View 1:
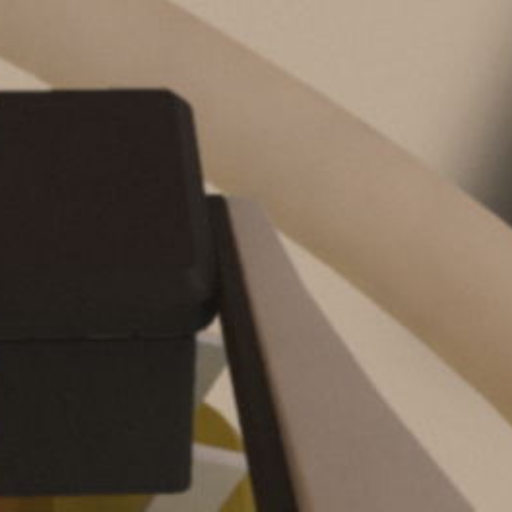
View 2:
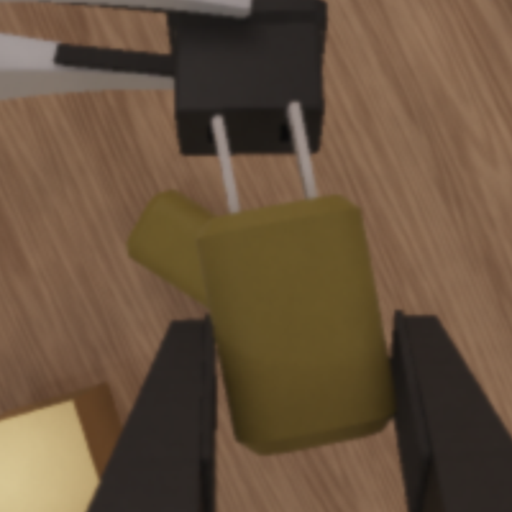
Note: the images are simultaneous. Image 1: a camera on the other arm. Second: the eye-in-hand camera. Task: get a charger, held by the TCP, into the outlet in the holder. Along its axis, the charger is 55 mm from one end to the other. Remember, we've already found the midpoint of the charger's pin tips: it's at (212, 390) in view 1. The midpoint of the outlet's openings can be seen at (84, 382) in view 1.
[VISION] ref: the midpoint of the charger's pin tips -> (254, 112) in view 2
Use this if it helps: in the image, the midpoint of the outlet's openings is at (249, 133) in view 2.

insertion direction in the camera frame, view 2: [-0.02, -0.98, 0.22]
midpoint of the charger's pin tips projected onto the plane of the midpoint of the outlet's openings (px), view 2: (254, 100)
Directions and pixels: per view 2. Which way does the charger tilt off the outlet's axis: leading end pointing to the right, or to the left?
left
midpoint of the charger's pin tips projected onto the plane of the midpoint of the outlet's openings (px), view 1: (213, 373)
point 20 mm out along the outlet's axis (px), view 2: (251, 238)
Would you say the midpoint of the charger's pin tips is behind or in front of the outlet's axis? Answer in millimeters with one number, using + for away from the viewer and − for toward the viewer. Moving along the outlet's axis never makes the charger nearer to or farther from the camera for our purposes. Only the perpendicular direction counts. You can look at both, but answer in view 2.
-12
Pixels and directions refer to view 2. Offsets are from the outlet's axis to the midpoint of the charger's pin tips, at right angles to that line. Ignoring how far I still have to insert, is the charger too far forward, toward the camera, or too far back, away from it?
It's too far forward.
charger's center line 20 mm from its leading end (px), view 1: (138, 501)
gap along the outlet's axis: 2 mm
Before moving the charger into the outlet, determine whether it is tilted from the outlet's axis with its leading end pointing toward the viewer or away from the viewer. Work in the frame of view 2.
toward
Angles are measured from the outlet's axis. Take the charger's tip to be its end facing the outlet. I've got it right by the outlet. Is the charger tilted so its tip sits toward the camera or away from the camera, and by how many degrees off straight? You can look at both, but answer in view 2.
Tip toward the camera, 19.9°
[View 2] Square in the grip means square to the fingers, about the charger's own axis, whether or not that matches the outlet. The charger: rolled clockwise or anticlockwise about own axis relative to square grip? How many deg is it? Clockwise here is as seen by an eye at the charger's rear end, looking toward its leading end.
clockwise, 1.7°
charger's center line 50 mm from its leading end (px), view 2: (311, 408)
